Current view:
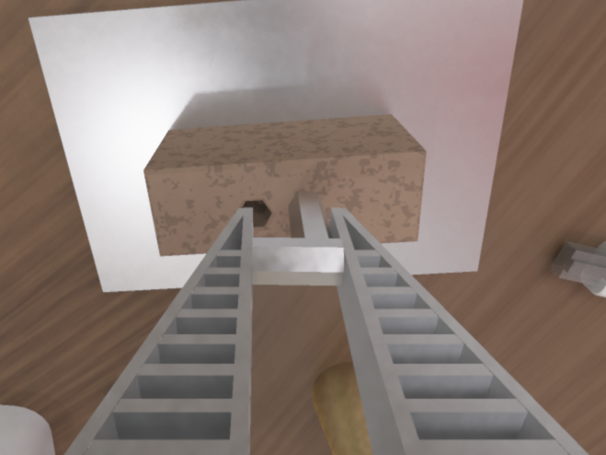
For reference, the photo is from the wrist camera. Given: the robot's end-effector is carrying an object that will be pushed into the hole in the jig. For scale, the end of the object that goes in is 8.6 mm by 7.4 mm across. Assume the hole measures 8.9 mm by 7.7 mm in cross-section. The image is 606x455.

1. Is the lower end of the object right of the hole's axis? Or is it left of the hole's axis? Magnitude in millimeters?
right, 12.8 mm
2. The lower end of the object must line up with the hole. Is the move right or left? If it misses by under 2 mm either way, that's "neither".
left
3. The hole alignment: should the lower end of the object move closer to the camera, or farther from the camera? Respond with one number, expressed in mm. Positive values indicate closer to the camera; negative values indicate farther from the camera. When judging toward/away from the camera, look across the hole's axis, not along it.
-4.2
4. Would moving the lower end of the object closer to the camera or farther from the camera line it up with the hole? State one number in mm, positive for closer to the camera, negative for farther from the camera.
-4.2
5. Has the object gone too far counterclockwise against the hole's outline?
No
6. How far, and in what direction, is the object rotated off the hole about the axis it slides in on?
4 degrees clockwise
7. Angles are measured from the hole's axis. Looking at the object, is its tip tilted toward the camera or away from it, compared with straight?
away
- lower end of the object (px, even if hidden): x=305, y=205
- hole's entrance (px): x=255, y=215
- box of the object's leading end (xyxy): [291, 192, 319, 217]
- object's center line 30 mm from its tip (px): x=315, y=254
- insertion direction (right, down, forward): [0.01, -0.48, 0.88]
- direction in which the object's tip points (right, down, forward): [0.03, -0.38, 0.92]
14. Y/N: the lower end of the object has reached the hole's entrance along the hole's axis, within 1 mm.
no
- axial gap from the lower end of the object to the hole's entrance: 5.2 mm
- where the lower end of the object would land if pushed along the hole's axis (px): x=304, y=196
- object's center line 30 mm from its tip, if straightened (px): x=317, y=269
